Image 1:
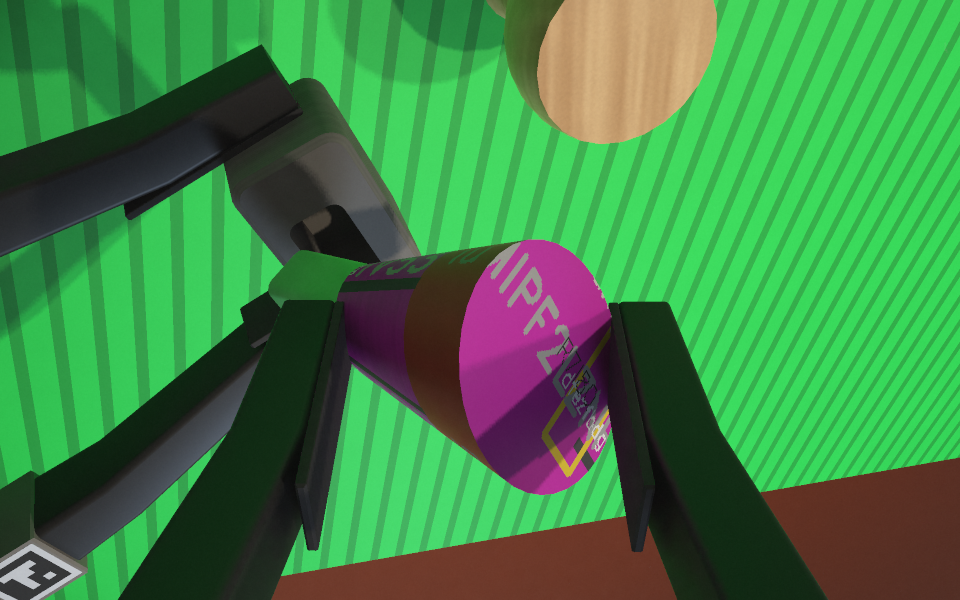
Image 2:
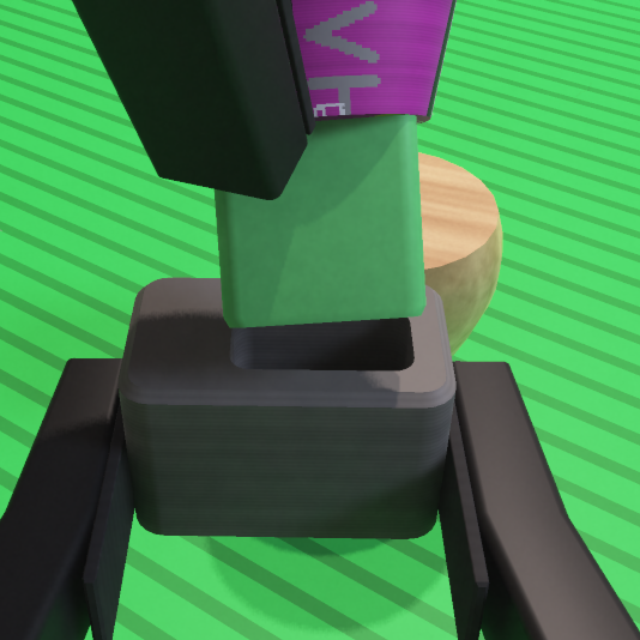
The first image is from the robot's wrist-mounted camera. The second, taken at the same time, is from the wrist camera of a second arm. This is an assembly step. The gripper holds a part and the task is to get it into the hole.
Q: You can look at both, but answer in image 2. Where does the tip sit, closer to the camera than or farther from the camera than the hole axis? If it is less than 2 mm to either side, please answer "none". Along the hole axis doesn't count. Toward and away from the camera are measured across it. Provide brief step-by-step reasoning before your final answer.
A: Image 2: tip at (325, 319), hole at (321, 338)
Image 1: tip at (312, 304), hole at (339, 253)
Let g be the gap along the axis, d the offset away from image 2's camera, and s the offset to the right in image 2
s ≈ 0.3 mm
In image 2 it looks 1.9 mm out along the axis: 0.77 g + 0.63 d = 1.9
In image 1 it looks -7.4 mm across the axis (right is positive): 0.98 d + 0.19 s = -7.4
Solving: g = 8.7 mm, d = -7.6 mm
Answer: Closer
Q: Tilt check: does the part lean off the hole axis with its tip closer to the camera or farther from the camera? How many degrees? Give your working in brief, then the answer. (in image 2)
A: If it were straight, the part would be seen about 52° from end-on
It's seen about 86° from end-on
Its rear end leans 86 - 52 = 34° farther from the camera, so its tip points closer to the camera
Answer: Closer, 34 degrees
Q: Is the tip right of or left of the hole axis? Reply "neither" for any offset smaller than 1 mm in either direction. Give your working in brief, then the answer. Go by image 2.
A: Tip at (325, 319), hole at (321, 338)
Gap along the axis ≈ 8.8 mm
Pushed straight in, it lands at (322, 384)
Its miss has a component of 2.8 px right
Scale that way ≈ 9.25 px/mm
Offset = 2.8 / 9.25 = 0.3 mm
Answer: neither
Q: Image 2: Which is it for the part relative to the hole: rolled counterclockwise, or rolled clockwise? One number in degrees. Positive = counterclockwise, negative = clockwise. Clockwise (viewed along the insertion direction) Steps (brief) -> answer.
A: Across its tip, its midline runs from (232, 325) to (419, 313)
Matched to the hole, that would run from (232, 325) to (418, 313)
So it's rolled about 1° clockwise
Answer: -1
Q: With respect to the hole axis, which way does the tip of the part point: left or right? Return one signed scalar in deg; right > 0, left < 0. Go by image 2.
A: 6
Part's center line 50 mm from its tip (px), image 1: (536, 369)
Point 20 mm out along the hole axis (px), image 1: (365, 323)
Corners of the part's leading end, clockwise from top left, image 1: (301, 247), (355, 318), (323, 358), (263, 288)
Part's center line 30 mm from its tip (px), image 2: (305, 10)
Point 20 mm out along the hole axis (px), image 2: (326, 181)
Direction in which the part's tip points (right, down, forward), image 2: [0.07, 0.99, 0.10]
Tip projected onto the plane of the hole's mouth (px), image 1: (303, 274)
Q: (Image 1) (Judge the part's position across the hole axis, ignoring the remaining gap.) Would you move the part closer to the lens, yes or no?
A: Yes
